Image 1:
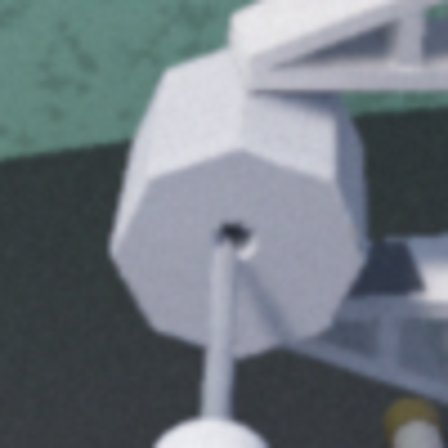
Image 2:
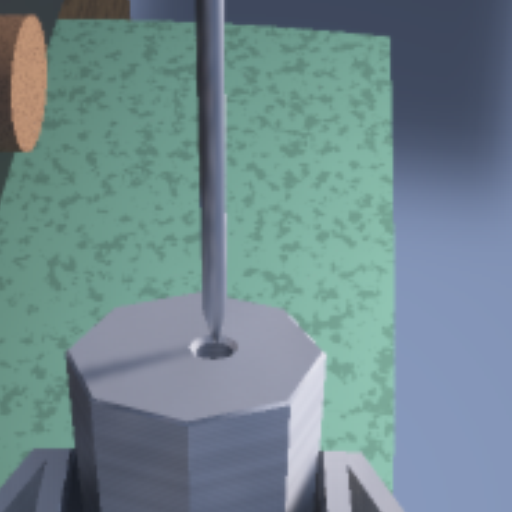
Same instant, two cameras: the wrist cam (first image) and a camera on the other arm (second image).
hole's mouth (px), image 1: (233, 240)
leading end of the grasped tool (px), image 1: (227, 239)
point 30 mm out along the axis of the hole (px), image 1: (217, 407)
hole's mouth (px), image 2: (214, 346)
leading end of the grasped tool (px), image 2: (215, 343)
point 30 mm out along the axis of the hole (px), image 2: (213, 56)
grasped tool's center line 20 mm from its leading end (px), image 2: (212, 158)
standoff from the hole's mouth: 0.2 mm
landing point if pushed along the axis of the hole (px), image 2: (215, 344)
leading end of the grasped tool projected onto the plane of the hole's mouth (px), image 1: (227, 239)
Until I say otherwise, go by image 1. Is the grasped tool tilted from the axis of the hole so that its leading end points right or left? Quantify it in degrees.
1° left
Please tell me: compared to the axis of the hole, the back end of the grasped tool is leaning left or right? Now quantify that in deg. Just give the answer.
1° right
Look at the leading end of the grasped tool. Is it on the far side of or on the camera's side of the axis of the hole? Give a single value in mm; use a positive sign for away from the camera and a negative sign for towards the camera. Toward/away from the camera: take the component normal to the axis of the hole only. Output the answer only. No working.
-0.1
